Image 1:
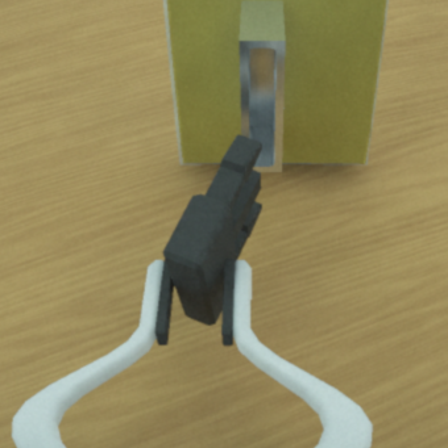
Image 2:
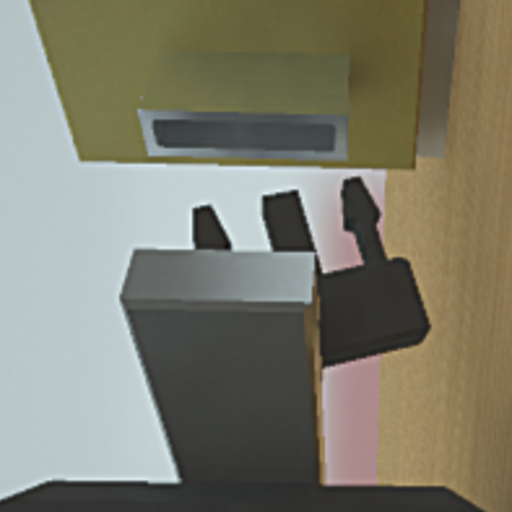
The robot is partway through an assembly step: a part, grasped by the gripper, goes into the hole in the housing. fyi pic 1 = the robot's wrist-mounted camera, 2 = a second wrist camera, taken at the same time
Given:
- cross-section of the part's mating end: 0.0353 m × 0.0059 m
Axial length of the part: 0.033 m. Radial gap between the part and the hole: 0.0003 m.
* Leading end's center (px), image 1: [250, 175]
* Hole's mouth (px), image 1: [262, 111]
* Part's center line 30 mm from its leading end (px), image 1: [196, 283]
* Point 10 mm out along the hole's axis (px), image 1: [262, 135]
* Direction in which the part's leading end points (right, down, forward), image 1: [0.39, -0.86, 0.33]
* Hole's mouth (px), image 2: [245, 135]
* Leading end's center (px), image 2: [278, 198]
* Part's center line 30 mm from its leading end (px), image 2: [321, 346]
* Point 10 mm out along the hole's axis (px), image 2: [239, 167]
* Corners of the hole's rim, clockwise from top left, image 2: [150, 119], [336, 124], [336, 151], [156, 147]
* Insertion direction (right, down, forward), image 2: [0.00, -0.76, 0.65]
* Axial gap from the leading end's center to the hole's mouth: 16 mm
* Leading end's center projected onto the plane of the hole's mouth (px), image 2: [285, 148]
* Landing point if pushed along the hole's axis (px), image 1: [251, 135]
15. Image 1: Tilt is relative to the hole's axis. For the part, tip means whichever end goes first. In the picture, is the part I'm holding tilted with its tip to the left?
No
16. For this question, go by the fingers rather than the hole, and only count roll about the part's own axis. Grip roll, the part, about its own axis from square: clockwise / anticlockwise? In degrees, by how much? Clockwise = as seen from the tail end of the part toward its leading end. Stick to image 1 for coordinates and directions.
0°
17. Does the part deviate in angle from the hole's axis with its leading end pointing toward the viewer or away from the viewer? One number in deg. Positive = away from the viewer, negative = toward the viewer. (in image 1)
-19
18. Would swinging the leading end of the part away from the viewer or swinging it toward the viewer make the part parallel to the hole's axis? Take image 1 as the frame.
Away
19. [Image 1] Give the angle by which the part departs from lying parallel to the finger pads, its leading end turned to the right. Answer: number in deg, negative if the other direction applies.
23
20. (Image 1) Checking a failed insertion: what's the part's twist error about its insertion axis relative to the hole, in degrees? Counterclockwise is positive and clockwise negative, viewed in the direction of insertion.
-4°
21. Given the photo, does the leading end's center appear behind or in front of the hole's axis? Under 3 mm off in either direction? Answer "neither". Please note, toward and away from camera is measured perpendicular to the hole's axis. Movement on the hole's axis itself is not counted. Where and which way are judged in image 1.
Behind
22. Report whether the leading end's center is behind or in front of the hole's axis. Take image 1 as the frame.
Behind
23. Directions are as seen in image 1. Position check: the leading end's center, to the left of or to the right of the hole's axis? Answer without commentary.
Left
